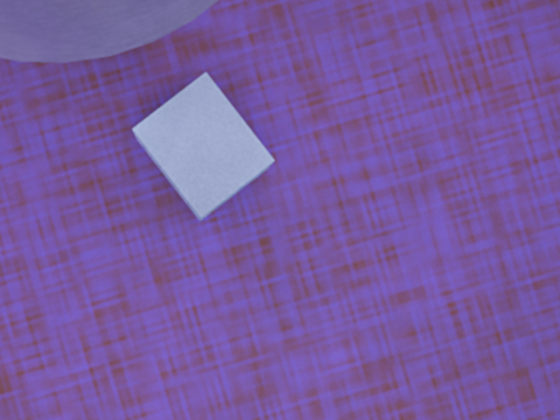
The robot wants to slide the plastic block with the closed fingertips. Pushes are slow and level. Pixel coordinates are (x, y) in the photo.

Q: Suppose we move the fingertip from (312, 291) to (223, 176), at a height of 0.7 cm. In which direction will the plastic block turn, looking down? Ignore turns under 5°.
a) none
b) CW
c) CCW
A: a
